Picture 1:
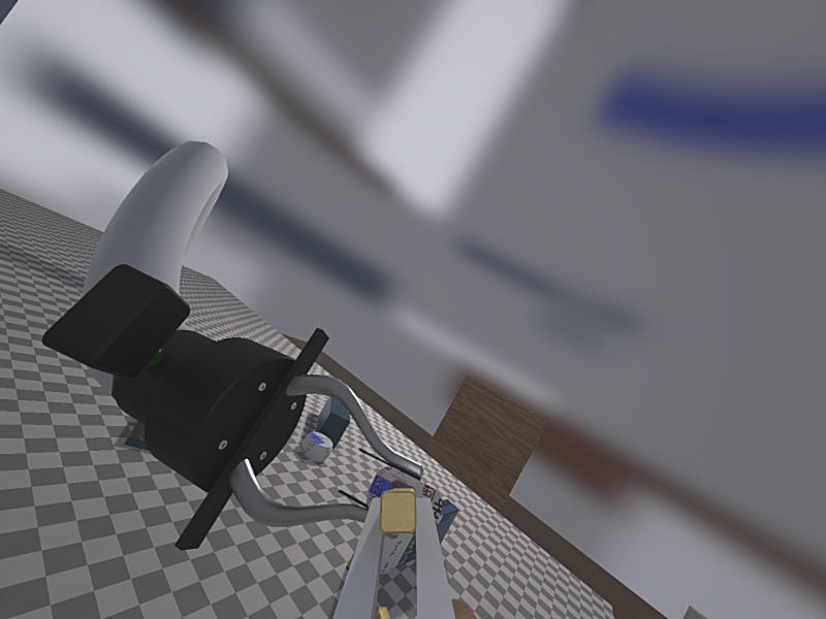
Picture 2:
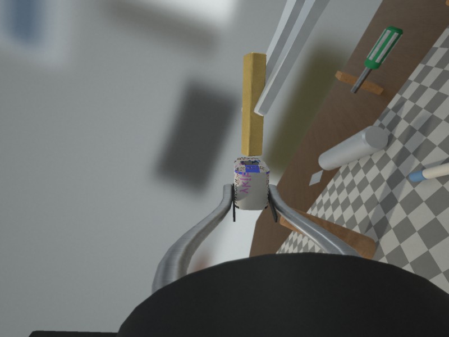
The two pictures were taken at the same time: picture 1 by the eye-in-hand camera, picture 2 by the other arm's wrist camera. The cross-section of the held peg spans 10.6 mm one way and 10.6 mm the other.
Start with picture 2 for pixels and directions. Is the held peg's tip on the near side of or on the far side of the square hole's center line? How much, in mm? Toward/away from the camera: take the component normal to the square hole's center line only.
far side, 2 mm
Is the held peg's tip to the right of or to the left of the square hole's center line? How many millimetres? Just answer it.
right, 1 mm
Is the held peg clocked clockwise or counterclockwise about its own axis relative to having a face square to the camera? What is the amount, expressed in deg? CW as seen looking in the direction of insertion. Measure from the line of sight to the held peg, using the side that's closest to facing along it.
Unclear from this view: probably between 8 degrees counterclockwise and 36 degrees counterclockwise. A closer look or another angle would help.
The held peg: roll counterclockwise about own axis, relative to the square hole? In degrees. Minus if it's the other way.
24
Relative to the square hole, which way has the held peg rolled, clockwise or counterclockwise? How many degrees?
counterclockwise, 24 degrees
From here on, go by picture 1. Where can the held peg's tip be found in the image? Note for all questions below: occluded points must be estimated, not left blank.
[403, 501]
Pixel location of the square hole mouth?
[400, 496]
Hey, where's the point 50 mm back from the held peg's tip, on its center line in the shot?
[399, 509]
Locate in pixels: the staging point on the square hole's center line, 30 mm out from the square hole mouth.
[397, 499]
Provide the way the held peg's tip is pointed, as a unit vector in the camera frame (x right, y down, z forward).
[0.00, 0.48, 0.88]
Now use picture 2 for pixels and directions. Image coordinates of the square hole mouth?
[249, 162]
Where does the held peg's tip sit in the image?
[251, 154]
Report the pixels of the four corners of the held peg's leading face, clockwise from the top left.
[241, 153], [254, 152], [261, 155], [248, 156]
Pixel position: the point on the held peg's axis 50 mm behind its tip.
[254, 69]
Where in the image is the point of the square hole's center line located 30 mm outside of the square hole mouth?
[251, 113]
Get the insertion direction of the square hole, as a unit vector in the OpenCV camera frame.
[0.00, 0.97, 0.26]
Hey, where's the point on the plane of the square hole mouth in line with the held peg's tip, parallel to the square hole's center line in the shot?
[251, 161]
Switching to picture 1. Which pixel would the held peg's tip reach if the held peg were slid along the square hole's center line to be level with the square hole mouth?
[403, 501]
